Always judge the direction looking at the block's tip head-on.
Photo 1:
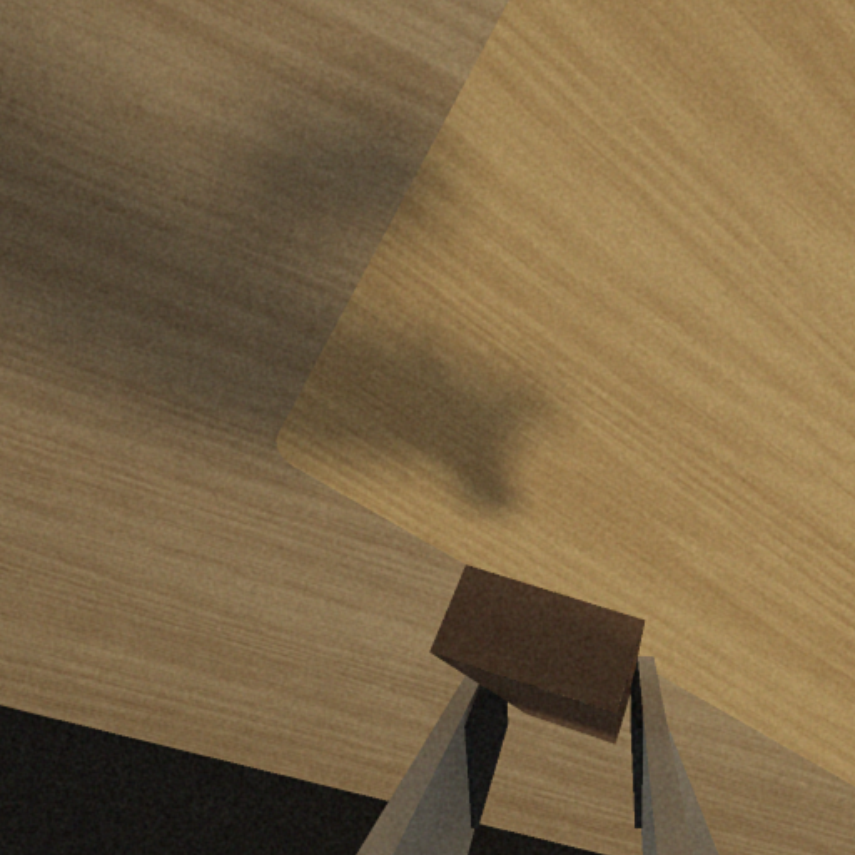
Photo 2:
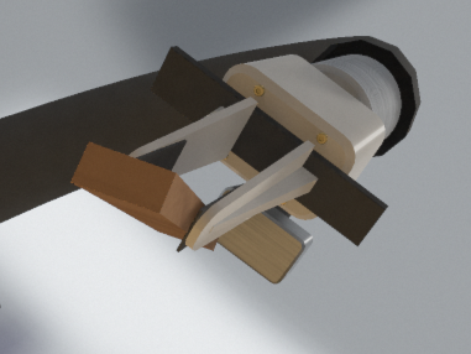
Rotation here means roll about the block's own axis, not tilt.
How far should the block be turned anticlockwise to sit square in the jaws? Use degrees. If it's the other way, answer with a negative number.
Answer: -18
